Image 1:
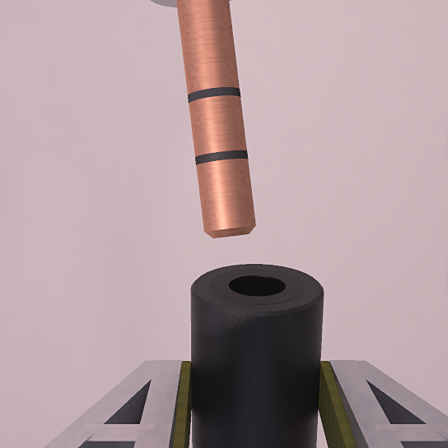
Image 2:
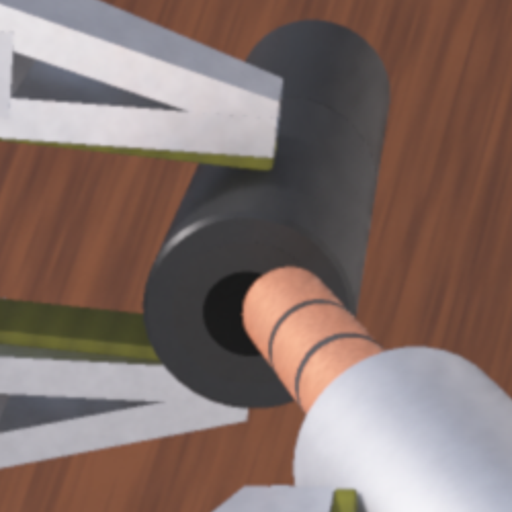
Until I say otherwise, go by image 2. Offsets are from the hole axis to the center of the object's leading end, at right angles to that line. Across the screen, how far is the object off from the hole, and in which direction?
2.4 mm to the right
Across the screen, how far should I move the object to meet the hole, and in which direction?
2.4 mm to the left
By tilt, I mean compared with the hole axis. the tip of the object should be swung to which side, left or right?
right
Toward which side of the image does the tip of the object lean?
Left
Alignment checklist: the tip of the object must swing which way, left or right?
right
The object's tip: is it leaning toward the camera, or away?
away
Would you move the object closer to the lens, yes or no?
No
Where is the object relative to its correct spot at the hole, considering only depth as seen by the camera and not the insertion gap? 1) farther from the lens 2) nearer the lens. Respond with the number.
2
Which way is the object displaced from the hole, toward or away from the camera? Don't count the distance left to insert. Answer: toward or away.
toward
